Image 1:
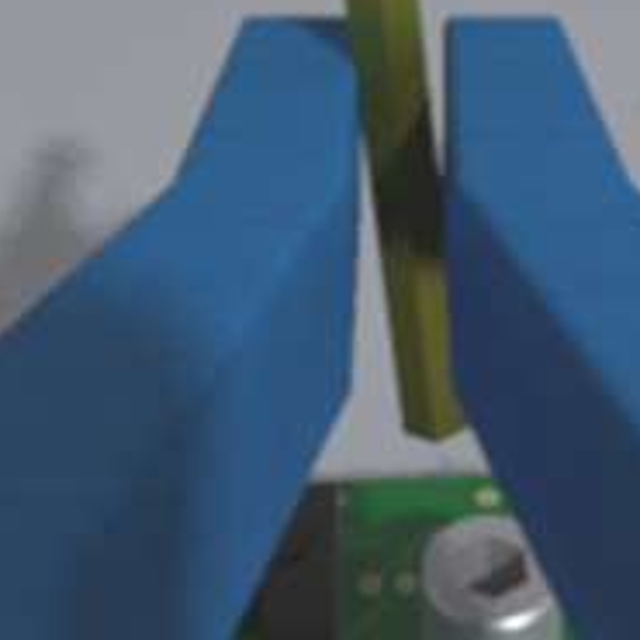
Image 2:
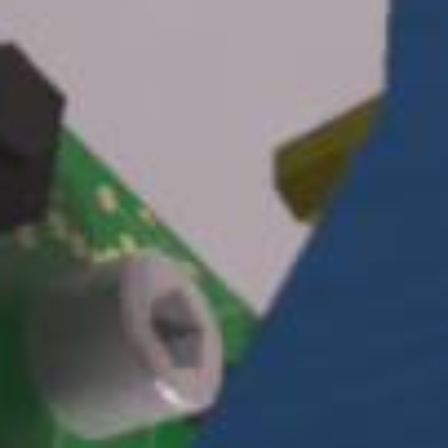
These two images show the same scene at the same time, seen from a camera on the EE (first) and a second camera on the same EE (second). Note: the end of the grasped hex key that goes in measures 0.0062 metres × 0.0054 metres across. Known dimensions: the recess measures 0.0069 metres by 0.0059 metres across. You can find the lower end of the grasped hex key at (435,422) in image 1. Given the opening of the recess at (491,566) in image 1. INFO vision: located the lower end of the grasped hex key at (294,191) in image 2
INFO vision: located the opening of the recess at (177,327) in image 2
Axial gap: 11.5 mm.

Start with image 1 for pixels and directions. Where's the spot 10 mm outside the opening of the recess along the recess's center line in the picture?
(491,471)
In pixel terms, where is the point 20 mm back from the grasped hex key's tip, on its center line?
(409,210)
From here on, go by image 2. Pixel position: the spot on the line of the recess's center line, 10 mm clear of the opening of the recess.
(307,282)
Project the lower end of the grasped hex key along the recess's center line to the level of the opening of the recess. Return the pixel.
(145,246)
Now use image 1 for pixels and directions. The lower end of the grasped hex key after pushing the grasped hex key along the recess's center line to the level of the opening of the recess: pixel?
(437,529)
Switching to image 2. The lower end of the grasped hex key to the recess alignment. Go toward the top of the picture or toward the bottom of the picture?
Down
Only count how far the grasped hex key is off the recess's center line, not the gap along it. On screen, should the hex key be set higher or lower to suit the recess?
lower
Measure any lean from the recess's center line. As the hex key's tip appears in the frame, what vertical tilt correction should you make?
Tip tilted up
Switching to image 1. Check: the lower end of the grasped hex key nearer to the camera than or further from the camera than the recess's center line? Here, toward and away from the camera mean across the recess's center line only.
Further
